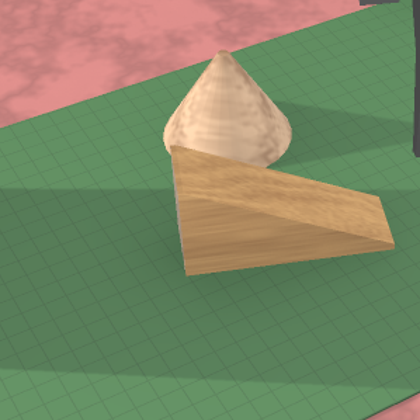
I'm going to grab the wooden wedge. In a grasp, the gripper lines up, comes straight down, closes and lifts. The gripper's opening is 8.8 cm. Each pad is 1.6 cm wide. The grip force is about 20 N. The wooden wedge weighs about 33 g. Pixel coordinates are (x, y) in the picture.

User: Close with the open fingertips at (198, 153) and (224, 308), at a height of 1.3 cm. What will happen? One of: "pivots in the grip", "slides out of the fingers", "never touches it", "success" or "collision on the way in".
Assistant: success
